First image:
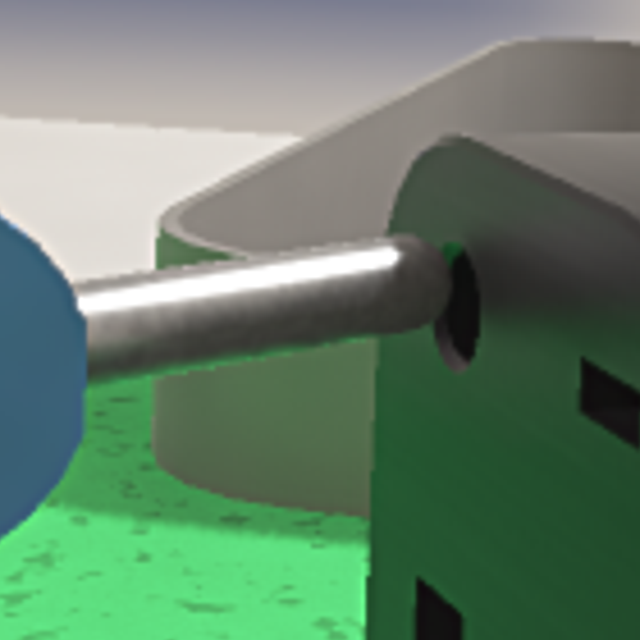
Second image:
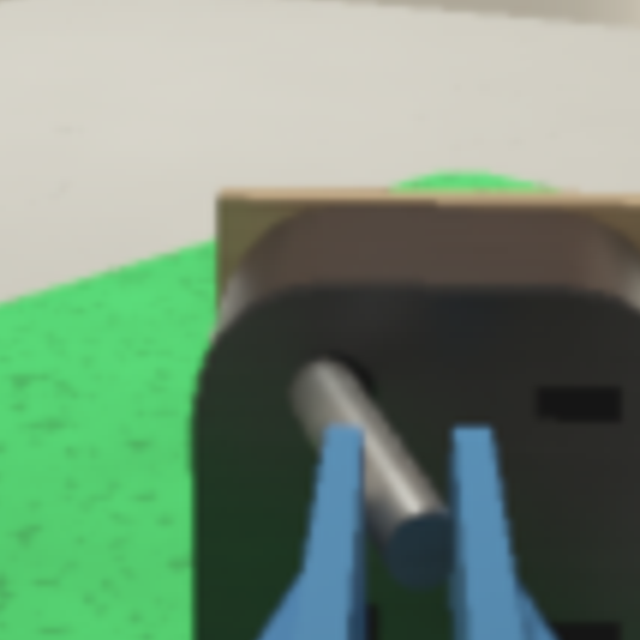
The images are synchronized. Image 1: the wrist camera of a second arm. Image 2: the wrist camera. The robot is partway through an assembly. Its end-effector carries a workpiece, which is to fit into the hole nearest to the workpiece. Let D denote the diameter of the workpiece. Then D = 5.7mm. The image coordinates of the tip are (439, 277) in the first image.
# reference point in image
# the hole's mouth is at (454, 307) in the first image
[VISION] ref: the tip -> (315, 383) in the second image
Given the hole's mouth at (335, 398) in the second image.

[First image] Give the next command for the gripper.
Tilt the workpiece's rear end 5.2° toward the top of the picture and 17.2° further from the camera, pivoting on its tip. Shift the workpiece 1.8 mm toward the bottom of the picture and 1.3 mm nearer to the camera. Then push it straight in.
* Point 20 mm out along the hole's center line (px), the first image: (120, 324)
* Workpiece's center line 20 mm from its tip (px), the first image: (154, 323)
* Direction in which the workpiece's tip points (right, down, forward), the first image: [0.68, -0.11, 0.72]
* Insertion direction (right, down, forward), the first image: [0.87, -0.03, 0.49]
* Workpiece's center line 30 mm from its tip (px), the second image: (416, 537)
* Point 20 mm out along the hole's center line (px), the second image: (321, 495)
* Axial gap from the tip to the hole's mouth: 0.3 mm
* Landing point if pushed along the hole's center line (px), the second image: (316, 381)
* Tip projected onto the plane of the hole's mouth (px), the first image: (444, 277)
